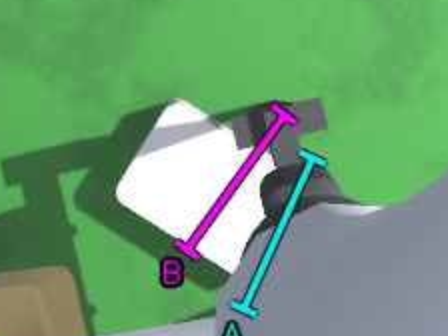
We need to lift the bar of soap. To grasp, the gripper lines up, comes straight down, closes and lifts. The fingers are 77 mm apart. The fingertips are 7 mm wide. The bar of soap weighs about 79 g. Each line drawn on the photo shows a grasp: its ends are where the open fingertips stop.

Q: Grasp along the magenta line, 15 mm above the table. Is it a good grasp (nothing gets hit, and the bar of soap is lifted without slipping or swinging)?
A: Yes
